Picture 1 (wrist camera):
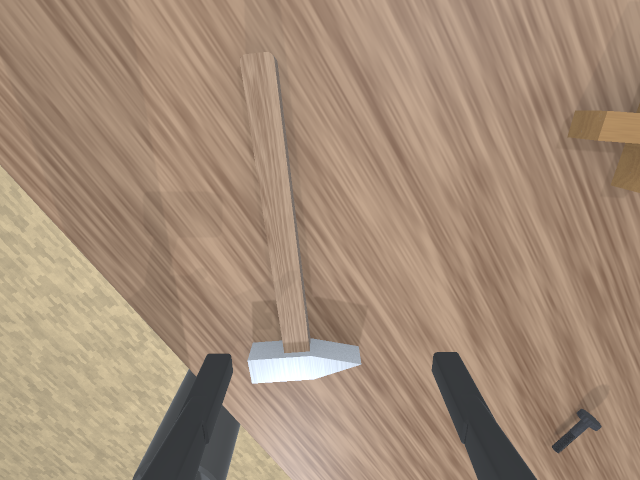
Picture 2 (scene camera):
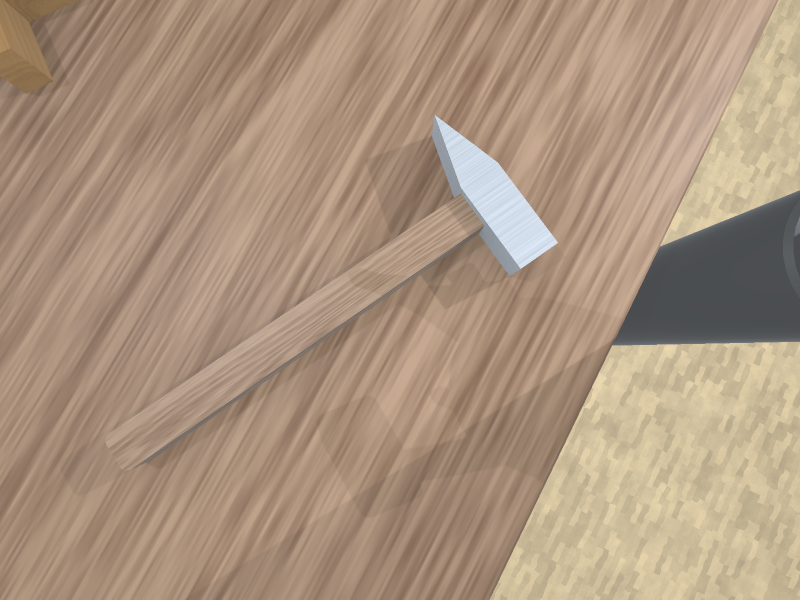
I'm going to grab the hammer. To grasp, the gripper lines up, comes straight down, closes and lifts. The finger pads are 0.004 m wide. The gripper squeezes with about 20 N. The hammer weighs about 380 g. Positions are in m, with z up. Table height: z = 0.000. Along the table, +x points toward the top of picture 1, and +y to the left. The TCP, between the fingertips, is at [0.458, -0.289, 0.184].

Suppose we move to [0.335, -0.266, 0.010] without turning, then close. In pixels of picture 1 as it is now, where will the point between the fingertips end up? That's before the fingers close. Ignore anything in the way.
[298, 343]

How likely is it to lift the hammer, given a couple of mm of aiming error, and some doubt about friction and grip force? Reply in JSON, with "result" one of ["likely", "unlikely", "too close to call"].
{"result": "too close to call"}
